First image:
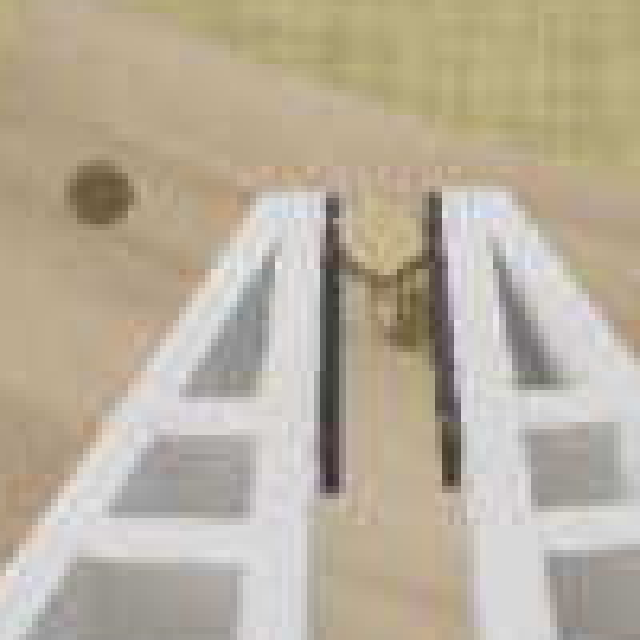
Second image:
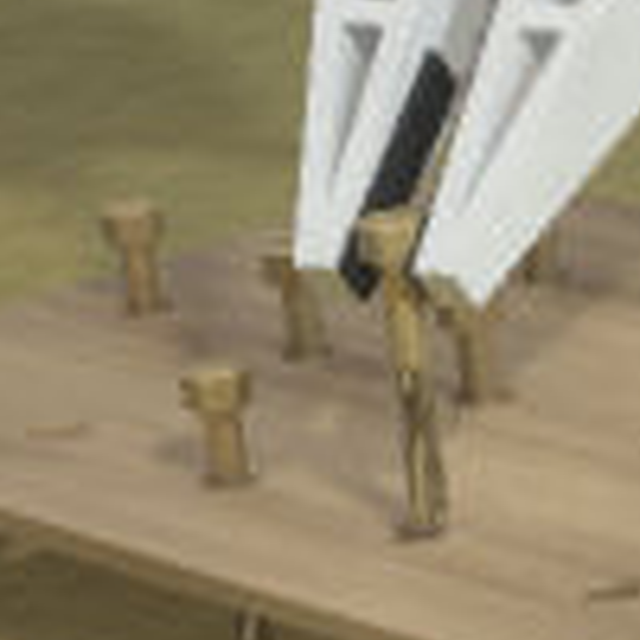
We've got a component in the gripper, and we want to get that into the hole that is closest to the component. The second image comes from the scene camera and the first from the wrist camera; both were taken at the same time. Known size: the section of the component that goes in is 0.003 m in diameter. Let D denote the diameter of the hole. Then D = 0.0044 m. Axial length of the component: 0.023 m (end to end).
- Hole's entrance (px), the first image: (411, 314)
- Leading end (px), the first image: (385, 309)
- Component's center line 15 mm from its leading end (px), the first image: (384, 264)
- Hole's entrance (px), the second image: (412, 532)
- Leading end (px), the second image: (430, 515)
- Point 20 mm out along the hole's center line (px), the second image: (375, 270)
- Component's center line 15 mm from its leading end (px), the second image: (405, 318)
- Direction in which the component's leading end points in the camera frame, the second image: [0.08, 0.94, 0.34]
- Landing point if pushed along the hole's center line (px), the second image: (432, 533)
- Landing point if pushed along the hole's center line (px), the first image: (385, 313)
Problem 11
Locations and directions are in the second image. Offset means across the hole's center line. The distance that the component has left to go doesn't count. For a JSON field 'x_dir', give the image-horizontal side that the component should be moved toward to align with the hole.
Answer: left
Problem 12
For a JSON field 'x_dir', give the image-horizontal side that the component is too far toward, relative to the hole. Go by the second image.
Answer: right
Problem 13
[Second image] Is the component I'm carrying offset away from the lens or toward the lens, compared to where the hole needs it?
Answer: It's offset toward the lens.
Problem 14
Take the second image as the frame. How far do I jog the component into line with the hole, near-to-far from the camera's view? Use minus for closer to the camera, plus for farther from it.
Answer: +1 mm
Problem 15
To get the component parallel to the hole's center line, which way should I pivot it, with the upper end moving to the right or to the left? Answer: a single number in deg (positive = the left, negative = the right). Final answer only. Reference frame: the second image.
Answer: 1
